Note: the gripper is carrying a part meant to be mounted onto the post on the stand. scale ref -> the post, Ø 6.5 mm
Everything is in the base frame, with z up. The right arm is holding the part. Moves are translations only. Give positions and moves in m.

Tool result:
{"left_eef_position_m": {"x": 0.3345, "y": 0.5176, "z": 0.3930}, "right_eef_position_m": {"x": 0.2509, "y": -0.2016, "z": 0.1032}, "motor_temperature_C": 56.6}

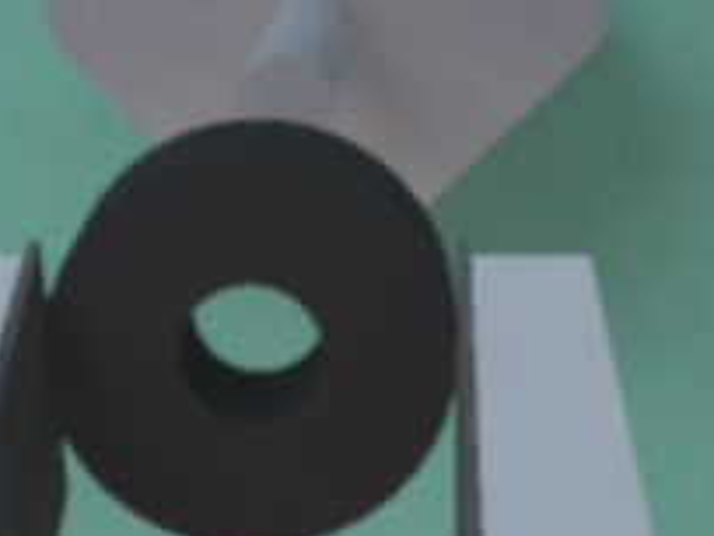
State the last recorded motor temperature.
56.6 C
